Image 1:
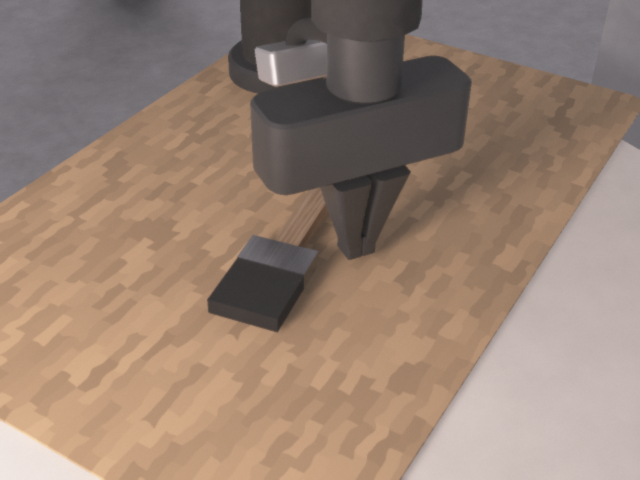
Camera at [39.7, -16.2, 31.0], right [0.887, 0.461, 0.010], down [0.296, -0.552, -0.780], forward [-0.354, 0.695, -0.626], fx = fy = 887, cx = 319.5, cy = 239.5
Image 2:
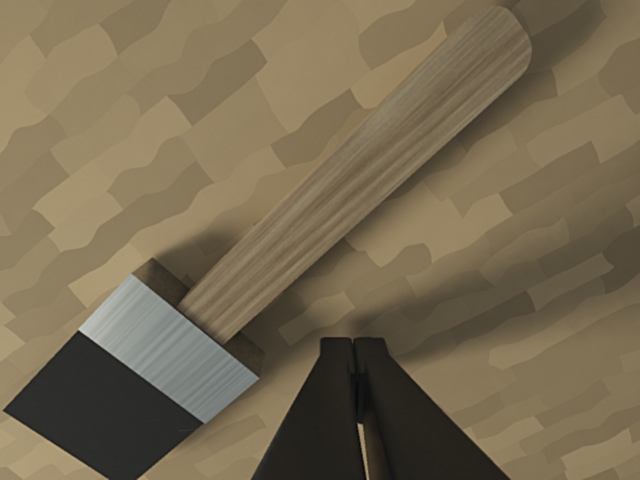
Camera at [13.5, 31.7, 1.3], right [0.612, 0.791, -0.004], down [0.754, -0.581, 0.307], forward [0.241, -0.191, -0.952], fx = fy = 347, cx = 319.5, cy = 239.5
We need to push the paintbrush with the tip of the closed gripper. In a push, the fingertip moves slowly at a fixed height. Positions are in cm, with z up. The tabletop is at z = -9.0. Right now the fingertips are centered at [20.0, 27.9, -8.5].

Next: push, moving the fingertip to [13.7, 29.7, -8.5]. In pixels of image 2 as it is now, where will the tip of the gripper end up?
[267, 177]

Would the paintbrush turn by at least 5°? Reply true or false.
true

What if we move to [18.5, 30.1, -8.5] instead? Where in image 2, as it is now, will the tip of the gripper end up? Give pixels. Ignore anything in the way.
[379, 291]

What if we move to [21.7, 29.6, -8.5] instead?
[420, 370]
